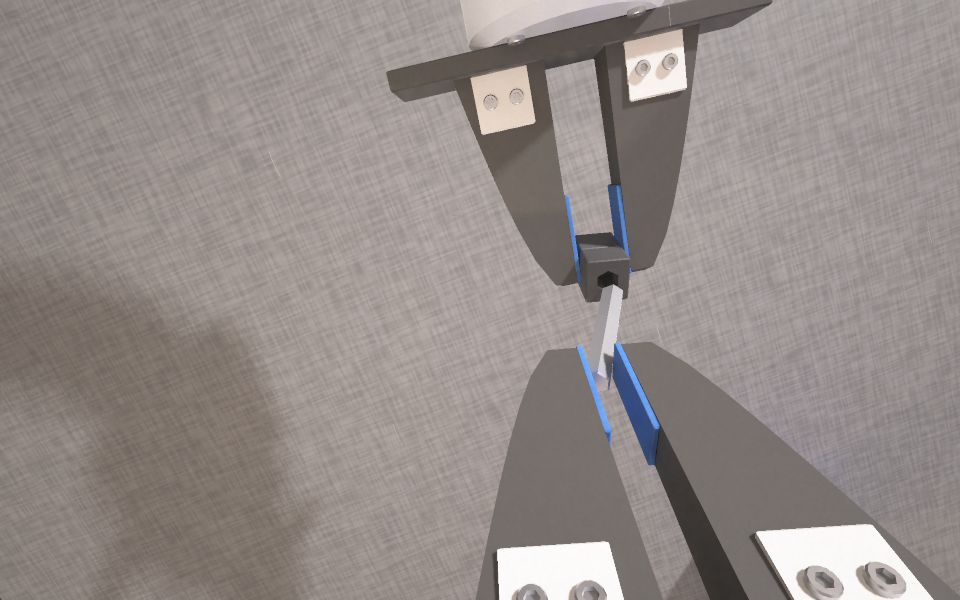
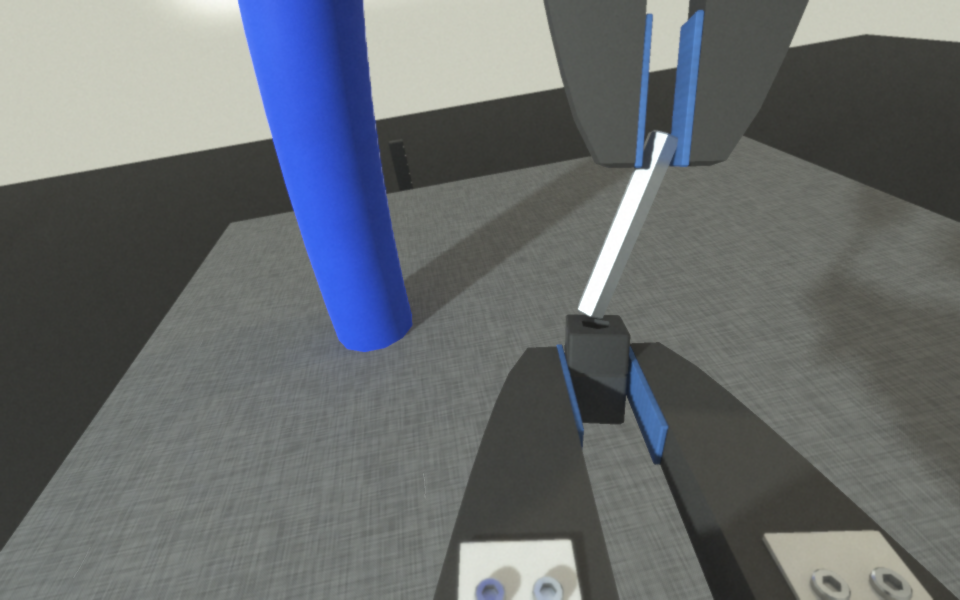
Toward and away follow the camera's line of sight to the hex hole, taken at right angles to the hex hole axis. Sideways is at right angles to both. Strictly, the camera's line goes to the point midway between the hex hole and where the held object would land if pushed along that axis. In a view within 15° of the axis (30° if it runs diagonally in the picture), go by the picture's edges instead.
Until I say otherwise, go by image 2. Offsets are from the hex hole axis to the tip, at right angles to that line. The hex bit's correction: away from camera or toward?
Toward the camera.

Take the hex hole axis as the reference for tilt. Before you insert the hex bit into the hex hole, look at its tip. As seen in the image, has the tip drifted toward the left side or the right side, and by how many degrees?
The left side, 19 degrees

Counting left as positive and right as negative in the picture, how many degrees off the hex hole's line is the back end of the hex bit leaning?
-19°

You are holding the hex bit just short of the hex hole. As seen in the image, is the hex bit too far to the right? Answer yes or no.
No
